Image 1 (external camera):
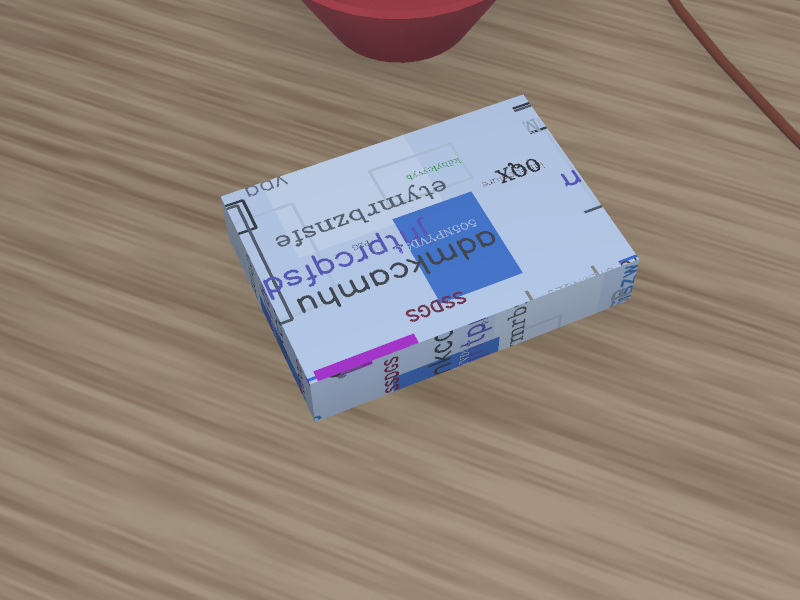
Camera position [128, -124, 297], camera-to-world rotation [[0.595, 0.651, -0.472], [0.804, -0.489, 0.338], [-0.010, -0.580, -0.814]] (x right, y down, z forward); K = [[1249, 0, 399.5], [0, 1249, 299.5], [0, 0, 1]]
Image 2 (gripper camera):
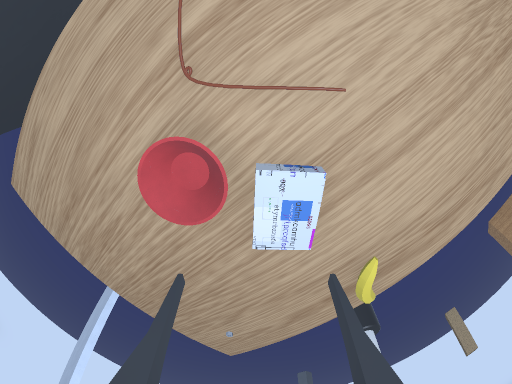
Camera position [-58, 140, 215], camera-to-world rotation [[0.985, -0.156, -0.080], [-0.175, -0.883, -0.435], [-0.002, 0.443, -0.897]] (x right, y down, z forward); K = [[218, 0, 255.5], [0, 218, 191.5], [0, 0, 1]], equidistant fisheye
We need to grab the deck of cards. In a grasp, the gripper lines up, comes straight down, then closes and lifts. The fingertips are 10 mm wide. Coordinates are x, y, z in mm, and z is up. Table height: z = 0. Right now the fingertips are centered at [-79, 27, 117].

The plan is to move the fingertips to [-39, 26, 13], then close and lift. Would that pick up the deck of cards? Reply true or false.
true

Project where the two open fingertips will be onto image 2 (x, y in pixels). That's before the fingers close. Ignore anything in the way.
[245, 199] and [338, 199]

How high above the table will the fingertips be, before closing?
13 mm

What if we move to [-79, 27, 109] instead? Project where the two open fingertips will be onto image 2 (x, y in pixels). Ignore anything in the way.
[186, 269] and [326, 269]

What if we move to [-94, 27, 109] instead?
[168, 270] and [305, 273]

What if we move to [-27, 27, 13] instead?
[256, 197] and [347, 196]

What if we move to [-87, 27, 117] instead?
[173, 278] and [317, 280]
